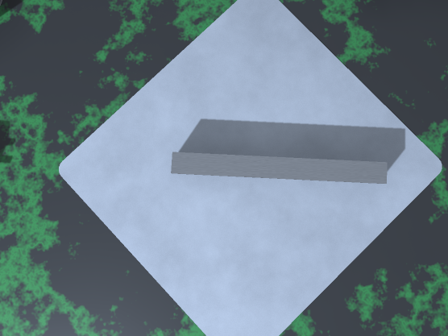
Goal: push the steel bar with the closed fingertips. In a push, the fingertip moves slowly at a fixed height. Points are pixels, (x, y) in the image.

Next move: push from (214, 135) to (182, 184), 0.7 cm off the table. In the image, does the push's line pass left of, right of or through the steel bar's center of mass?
Left of it

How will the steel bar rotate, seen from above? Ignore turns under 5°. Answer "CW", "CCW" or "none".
CCW
